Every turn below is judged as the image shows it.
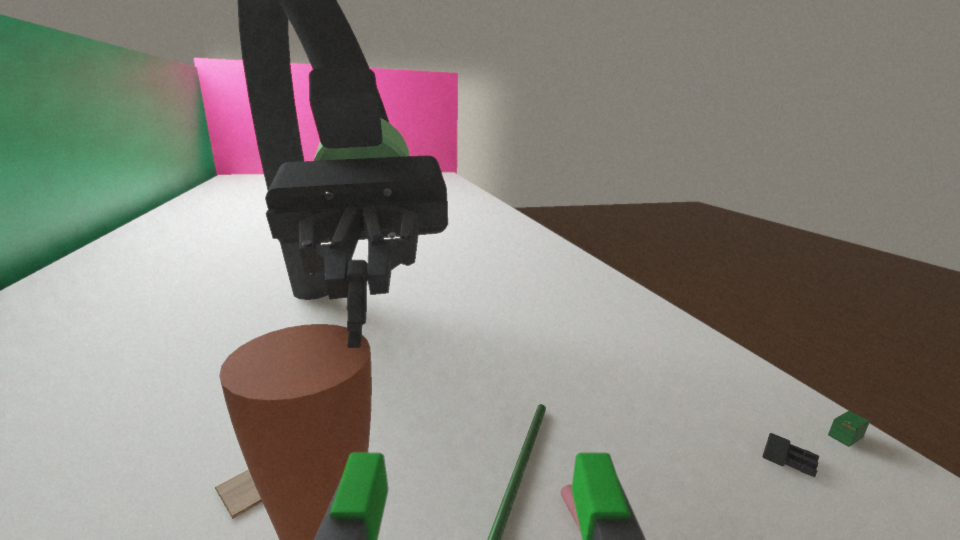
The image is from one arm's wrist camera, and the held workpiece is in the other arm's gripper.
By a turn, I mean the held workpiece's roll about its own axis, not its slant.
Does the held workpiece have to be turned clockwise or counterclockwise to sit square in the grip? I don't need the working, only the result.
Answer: Counterclockwise
